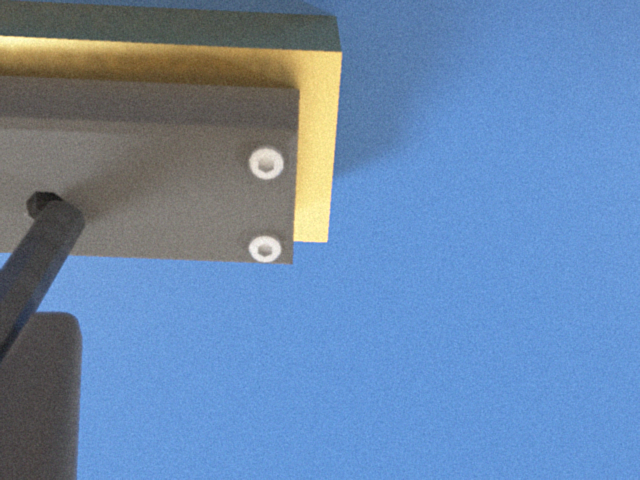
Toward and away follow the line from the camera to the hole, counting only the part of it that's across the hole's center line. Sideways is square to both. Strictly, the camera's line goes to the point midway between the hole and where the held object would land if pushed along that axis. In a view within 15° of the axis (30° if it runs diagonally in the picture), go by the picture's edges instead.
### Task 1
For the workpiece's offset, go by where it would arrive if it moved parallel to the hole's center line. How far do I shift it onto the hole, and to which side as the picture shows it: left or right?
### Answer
3.0 mm to the left
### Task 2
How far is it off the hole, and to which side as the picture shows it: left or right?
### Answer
3.0 mm to the right
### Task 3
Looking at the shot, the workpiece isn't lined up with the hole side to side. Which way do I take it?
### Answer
Left
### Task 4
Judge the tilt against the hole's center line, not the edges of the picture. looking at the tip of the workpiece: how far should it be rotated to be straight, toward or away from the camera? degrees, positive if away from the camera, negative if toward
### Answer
+2°
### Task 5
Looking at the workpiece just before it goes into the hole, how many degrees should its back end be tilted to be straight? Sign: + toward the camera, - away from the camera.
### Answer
+2°
